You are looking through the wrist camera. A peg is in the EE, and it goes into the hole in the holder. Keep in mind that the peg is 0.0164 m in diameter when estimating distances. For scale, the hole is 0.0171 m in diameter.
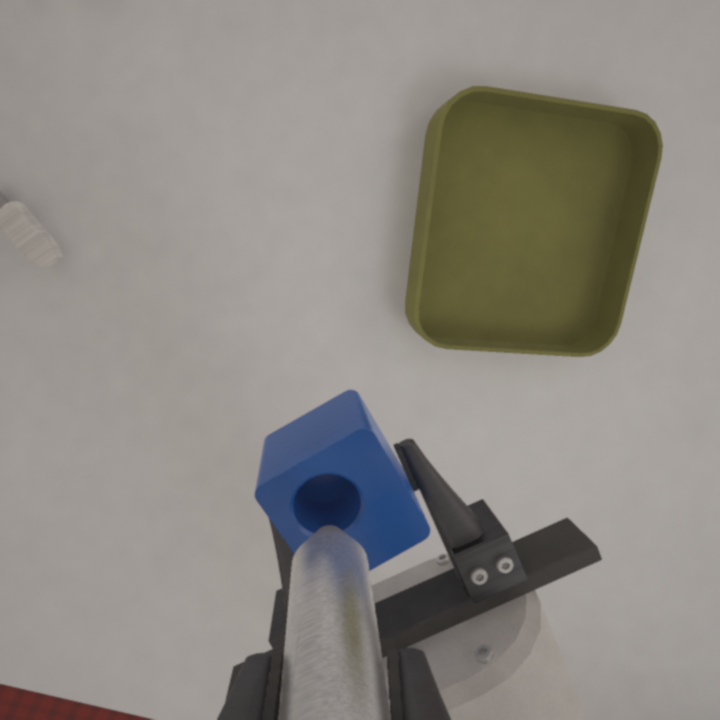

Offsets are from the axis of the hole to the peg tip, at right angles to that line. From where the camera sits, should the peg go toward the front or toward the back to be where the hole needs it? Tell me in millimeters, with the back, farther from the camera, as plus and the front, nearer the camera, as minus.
-3.4 mm
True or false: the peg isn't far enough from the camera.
False
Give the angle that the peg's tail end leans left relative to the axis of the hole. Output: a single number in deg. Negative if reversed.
2.4
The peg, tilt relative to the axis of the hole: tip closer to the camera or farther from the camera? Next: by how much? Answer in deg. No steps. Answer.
0.0°
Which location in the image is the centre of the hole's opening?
(327, 506)
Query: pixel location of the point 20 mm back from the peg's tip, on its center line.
(331, 601)
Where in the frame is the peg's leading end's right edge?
(343, 536)
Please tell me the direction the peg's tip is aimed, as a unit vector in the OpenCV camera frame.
[-0.08, -0.25, 0.97]
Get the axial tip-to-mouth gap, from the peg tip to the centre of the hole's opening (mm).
8.1
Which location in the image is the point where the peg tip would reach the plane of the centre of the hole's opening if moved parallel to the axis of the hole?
(327, 518)
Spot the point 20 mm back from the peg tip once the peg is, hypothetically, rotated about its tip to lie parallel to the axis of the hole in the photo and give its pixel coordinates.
(335, 600)
